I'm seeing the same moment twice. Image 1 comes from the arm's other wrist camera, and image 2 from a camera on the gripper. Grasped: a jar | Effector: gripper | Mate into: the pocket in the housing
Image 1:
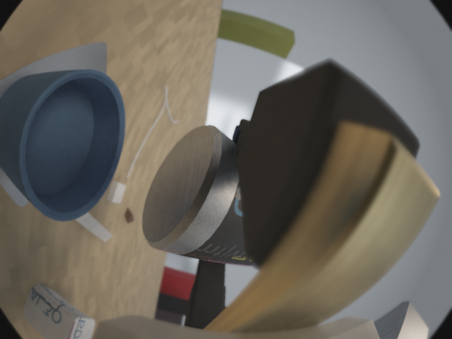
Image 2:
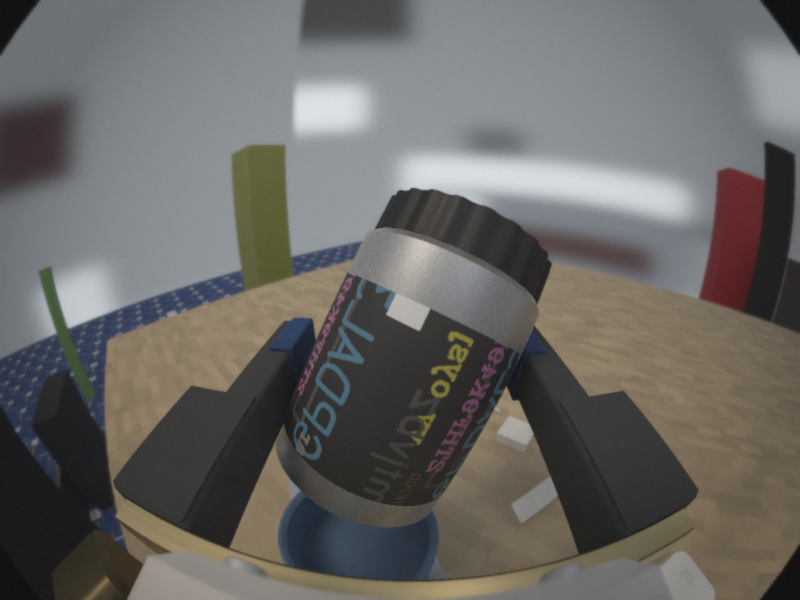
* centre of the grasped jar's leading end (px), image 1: (169, 179)
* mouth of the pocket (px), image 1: (84, 148)
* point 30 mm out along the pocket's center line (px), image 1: (133, 165)
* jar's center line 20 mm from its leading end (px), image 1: (205, 197)
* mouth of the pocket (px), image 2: (356, 531)
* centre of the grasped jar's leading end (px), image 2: (355, 468)
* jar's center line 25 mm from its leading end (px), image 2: (386, 411)
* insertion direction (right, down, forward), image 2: [0.00, 0.93, 0.37]
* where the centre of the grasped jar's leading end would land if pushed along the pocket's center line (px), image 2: (366, 521)
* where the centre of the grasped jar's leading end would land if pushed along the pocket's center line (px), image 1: (92, 153)
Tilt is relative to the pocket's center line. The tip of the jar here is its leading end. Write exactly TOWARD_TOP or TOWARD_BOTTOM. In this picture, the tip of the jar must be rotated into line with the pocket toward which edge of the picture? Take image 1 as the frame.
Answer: TOWARD_BOTTOM
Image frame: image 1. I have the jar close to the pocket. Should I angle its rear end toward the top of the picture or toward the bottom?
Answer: Top
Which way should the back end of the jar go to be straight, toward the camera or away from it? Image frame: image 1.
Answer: Toward the camera, by 32°.
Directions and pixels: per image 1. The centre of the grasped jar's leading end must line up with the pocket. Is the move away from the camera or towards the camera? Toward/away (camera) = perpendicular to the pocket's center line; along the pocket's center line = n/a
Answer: towards
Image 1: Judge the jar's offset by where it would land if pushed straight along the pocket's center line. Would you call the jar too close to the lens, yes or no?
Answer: No
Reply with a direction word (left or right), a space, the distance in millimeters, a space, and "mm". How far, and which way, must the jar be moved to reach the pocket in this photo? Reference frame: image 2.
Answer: left 6 mm
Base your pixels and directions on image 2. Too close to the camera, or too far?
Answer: Too far.
